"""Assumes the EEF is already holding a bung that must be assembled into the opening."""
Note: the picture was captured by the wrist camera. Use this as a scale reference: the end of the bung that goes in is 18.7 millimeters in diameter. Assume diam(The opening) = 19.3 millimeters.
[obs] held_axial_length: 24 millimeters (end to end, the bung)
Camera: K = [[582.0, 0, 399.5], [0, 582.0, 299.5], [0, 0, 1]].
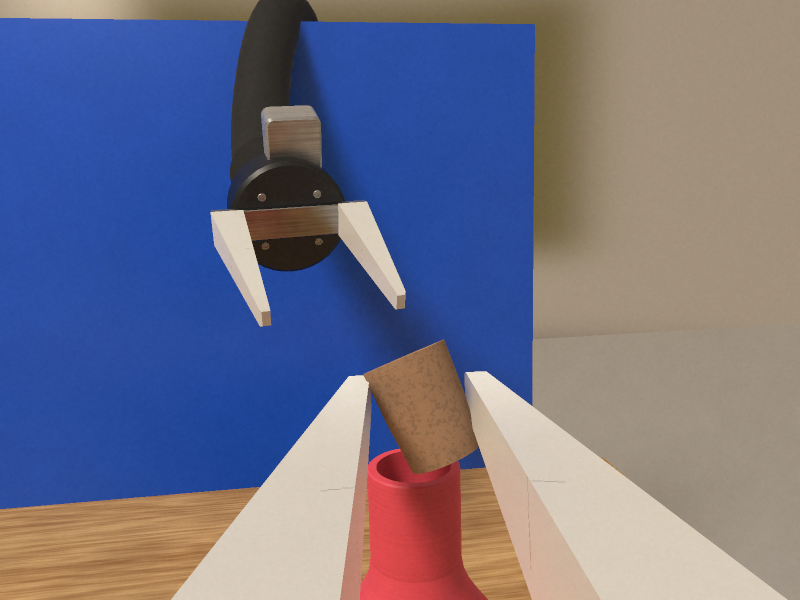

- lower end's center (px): [446, 457]
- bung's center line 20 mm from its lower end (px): [410, 373]
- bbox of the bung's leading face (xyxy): [412, 441, 480, 473]
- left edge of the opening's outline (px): [376, 465]
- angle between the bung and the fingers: 103°
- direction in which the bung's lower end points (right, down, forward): [0.39, 0.92, -0.08]
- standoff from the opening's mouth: 11.3 mm
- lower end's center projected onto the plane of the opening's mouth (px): [447, 504]
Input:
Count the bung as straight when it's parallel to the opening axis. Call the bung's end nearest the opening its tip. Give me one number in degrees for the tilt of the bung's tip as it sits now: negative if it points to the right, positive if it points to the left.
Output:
-22°
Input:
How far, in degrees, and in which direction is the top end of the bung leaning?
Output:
22° to the left
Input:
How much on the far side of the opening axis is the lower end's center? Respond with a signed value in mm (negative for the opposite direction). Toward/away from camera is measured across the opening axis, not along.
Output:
-20.3
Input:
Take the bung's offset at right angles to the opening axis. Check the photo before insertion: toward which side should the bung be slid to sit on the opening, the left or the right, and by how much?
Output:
The left, 7.9 mm
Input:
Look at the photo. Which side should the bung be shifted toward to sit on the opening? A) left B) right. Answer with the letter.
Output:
A
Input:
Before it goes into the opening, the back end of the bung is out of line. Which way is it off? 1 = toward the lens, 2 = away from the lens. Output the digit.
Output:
2
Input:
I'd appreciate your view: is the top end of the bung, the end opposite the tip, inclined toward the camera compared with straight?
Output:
No
